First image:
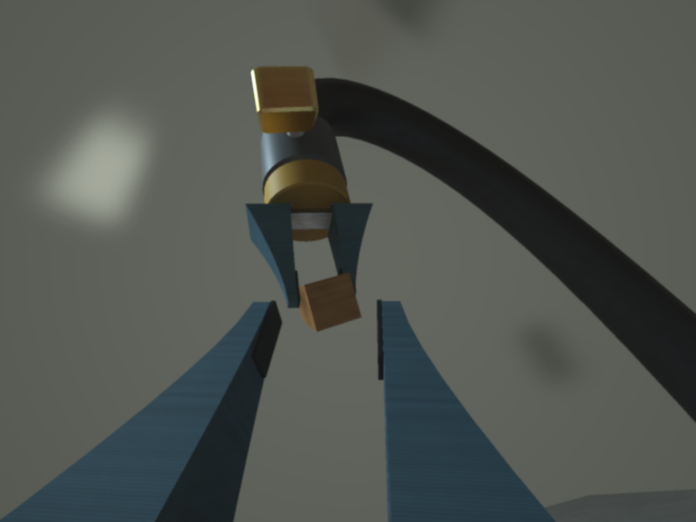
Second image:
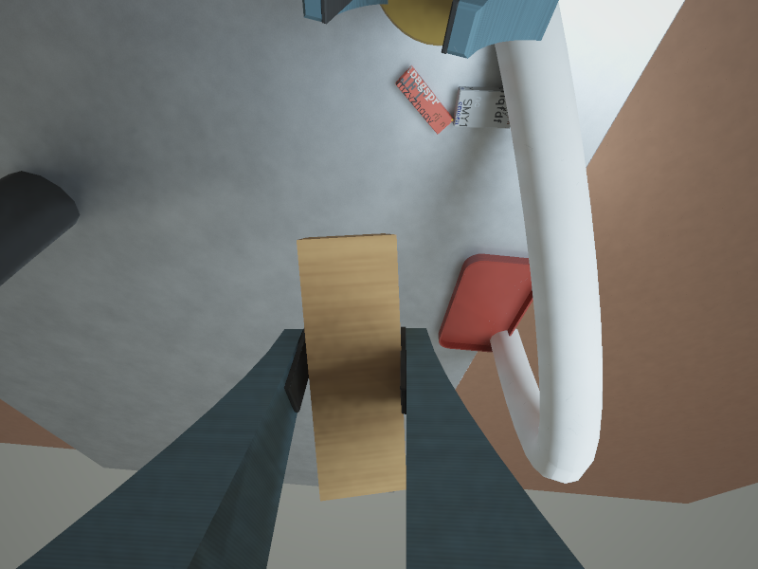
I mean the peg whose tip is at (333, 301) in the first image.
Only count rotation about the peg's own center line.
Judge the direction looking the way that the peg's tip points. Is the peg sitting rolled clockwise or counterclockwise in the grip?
Clockwise
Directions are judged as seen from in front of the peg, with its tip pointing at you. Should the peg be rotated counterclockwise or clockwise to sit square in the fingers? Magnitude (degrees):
12° clockwise
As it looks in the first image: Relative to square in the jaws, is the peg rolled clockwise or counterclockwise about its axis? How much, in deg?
12° counterclockwise
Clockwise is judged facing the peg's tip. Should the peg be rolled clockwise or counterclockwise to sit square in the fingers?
Clockwise
